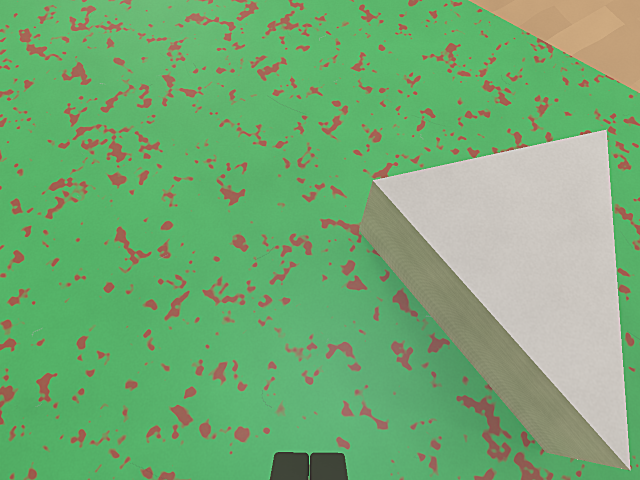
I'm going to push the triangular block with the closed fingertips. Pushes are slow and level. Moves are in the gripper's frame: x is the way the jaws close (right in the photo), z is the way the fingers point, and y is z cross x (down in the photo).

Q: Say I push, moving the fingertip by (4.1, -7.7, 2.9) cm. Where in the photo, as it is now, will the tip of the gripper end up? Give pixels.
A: (442, 181)

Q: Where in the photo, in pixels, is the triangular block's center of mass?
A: (502, 264)

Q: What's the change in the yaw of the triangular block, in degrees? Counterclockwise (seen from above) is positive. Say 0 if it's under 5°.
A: -39

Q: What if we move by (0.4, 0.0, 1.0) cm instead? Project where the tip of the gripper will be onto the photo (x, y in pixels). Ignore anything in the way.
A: (325, 447)
